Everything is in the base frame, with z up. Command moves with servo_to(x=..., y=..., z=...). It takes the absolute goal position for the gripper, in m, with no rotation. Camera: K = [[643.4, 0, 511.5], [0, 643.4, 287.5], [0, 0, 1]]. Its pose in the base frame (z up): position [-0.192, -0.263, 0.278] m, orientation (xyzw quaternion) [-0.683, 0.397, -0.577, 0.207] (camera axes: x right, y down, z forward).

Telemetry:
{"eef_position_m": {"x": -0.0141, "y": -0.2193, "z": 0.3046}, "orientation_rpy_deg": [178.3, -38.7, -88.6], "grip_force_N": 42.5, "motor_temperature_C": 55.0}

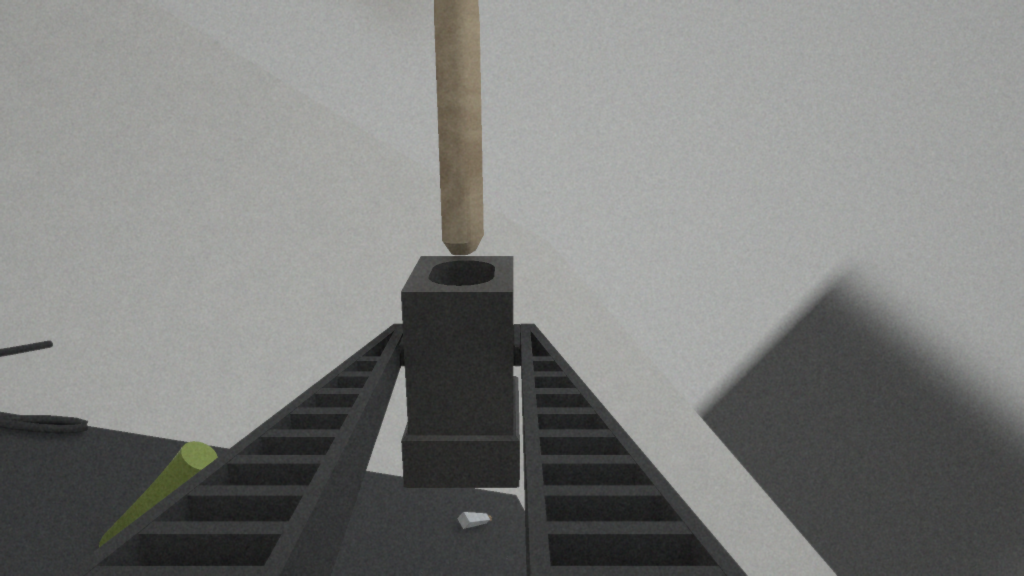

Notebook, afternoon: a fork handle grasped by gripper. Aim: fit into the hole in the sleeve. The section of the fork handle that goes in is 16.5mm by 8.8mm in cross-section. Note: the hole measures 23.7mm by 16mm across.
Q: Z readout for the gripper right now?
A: 0.3046 m
